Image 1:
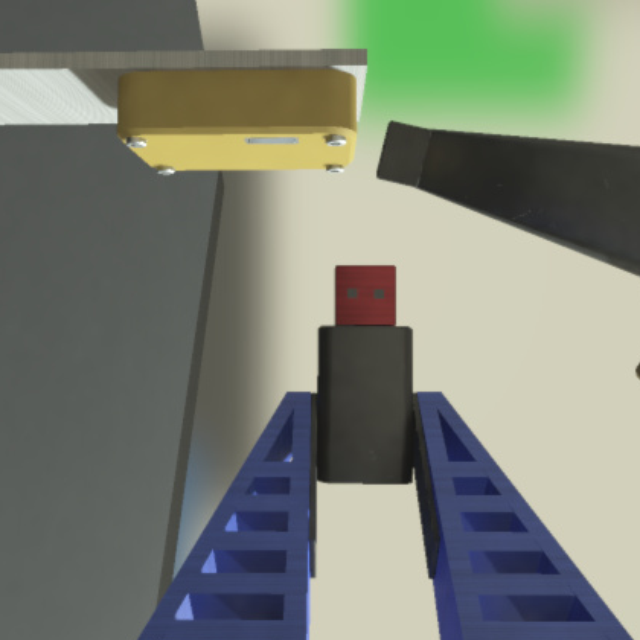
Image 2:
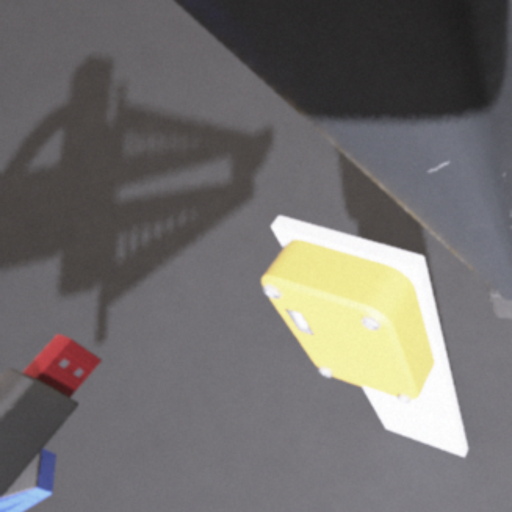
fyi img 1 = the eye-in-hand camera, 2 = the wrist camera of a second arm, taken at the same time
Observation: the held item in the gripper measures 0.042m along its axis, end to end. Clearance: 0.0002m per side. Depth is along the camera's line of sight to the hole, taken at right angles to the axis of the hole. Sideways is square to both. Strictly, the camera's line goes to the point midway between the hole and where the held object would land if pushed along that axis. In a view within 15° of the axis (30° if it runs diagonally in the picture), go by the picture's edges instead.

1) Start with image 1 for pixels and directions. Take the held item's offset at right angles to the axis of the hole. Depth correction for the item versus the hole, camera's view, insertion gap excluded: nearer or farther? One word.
farther

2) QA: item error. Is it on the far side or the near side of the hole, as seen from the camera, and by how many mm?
Near side, 37 mm
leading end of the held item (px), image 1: (364, 266)
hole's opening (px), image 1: (271, 140)
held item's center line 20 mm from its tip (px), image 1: (364, 366)
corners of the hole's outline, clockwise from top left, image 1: (247, 138), (295, 138), (296, 142), (249, 143)
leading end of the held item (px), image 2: (81, 347)
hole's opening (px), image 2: (300, 322)
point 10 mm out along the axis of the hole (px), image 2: (283, 348)
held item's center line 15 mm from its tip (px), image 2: (37, 396)
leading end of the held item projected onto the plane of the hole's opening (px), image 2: (168, 248)
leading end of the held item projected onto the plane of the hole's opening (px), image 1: (363, 93)

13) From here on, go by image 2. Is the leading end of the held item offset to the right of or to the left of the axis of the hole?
left
